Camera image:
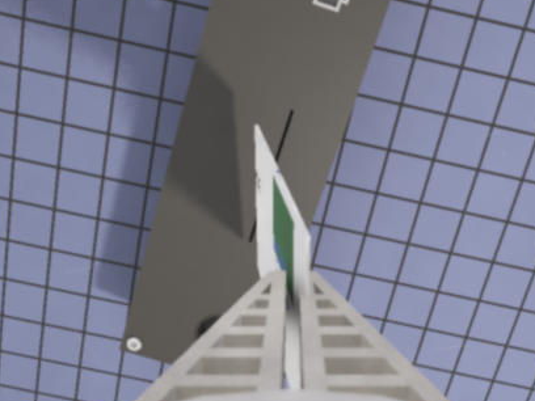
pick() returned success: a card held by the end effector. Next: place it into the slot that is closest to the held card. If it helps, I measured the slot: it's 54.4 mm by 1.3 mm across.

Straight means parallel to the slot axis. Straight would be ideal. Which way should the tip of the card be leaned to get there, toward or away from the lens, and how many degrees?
Away from the lens, 2°
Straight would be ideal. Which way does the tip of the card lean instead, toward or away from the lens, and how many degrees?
Toward the lens, 2°
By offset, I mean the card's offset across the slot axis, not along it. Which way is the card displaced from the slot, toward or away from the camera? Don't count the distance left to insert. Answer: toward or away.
away
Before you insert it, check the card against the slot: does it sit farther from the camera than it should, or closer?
Farther
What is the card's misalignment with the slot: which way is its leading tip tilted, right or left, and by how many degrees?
Left, 13 degrees
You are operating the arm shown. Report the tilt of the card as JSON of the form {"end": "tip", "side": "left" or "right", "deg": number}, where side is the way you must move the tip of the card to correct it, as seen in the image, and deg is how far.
{"end": "tip", "side": "right", "deg": 13}
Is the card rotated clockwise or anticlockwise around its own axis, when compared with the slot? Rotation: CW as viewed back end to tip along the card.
Anticlockwise
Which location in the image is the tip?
(257, 198)
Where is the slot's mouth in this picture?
(270, 178)
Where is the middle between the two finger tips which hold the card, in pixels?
(292, 290)
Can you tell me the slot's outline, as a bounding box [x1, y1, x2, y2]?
[249, 112, 293, 240]
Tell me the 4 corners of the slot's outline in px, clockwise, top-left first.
(289, 112), (293, 113), (252, 240), (249, 239)
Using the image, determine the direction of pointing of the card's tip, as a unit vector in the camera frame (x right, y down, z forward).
[-0.18, -0.40, 0.90]
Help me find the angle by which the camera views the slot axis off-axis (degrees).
16°
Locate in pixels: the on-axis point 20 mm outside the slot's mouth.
(266, 193)
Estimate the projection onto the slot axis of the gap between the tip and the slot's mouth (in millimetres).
17.0 mm
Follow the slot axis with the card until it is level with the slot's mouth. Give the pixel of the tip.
(261, 185)
